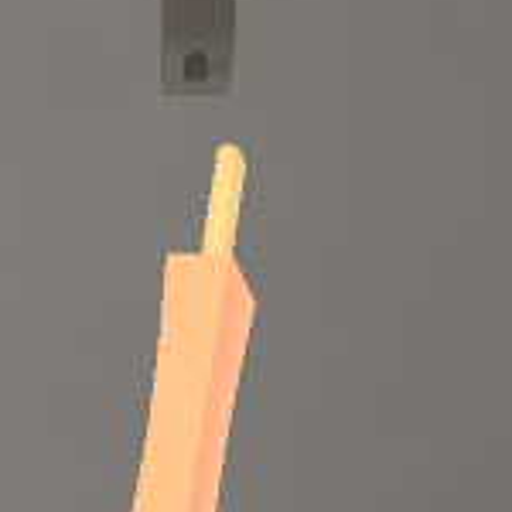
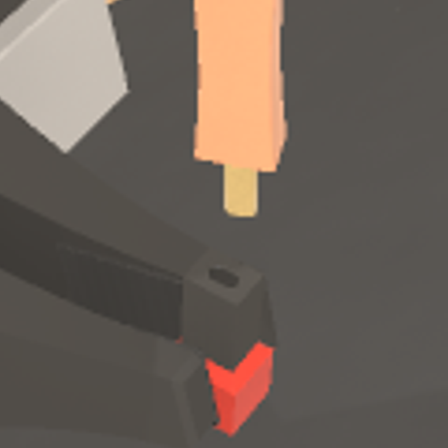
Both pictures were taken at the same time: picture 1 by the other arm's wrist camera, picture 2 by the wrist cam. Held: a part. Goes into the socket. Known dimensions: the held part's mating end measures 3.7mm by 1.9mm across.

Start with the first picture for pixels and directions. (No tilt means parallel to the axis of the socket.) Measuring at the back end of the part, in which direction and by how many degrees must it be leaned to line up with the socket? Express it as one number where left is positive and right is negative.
-9°
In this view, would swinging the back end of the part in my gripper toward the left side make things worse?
Yes
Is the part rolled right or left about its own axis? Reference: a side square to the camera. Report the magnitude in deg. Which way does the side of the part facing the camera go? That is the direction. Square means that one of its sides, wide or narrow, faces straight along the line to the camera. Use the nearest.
Hard to tell from this view: probably between 42° left and 13° left. A closer look or another angle would help.
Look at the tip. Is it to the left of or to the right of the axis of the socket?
right
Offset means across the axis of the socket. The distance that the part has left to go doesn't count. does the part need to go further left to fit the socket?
yes
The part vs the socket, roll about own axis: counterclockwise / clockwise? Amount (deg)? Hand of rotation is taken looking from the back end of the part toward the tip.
Can't tell exactly from this view: somewhere between 5° clockwise and 24° counterclockwise. A closer look or another angle would help.
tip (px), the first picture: (231, 156)
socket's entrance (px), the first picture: (197, 67)
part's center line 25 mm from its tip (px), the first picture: (187, 438)
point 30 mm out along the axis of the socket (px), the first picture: (203, 397)
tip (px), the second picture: (240, 209)
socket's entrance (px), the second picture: (223, 275)
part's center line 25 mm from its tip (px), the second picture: (239, 53)
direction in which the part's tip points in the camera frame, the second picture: [0.06, 0.37, 0.93]
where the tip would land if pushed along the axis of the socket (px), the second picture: (236, 261)
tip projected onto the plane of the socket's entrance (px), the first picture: (229, 68)
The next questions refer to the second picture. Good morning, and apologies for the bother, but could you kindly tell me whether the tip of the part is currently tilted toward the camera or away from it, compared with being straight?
Away
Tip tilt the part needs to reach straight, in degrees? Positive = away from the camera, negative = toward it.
-9°
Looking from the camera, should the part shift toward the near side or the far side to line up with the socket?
Near side
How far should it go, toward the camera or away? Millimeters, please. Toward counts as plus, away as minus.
+2 mm
